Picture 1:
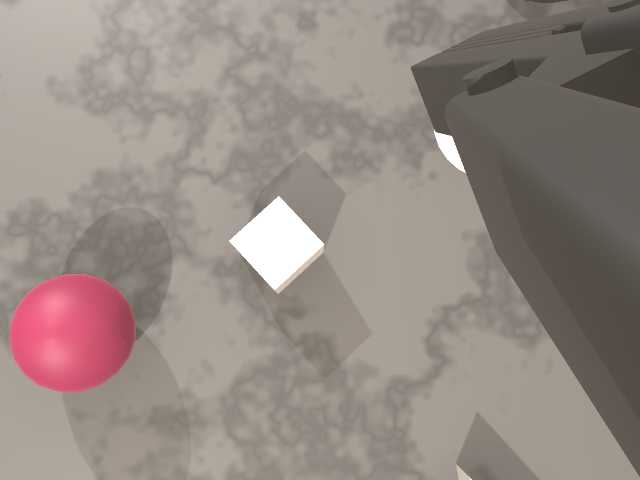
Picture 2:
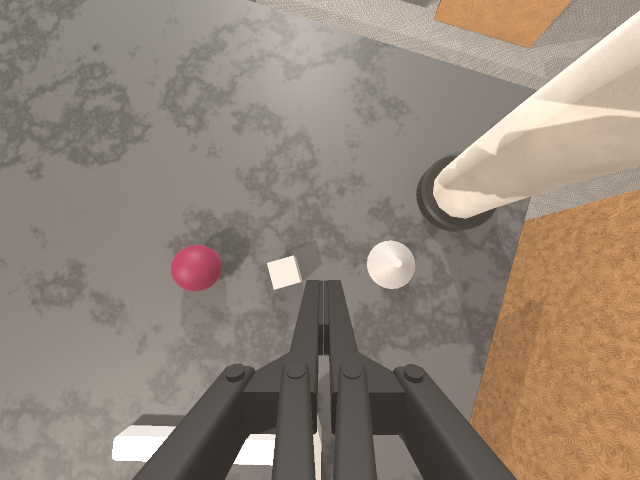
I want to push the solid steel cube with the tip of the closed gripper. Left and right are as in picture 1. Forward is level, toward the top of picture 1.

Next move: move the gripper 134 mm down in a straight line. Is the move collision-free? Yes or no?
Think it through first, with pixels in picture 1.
Path of the gripper's tip: (460, 82) to (381, 213)
Height above the table: 187 mm to 53 mm
Nothing is in the way.
Answer: Yes
